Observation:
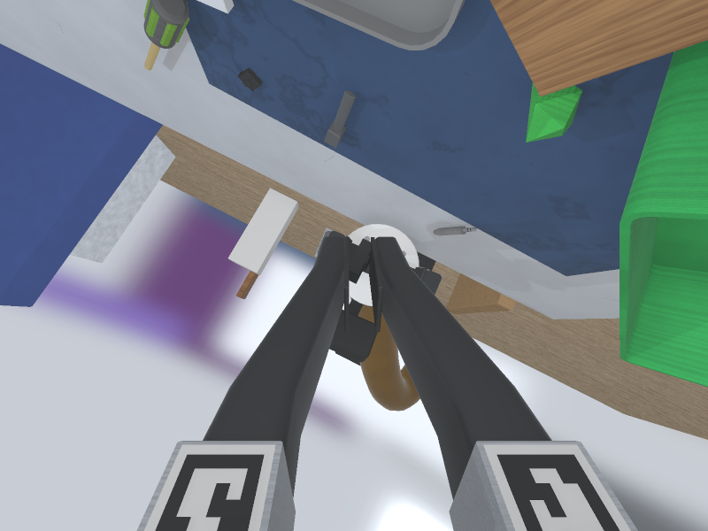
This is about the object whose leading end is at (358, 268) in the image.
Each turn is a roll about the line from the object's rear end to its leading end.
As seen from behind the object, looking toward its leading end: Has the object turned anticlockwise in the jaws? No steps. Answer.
No
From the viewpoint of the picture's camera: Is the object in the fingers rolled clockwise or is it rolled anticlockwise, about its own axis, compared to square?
Clockwise
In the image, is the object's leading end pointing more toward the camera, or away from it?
Away
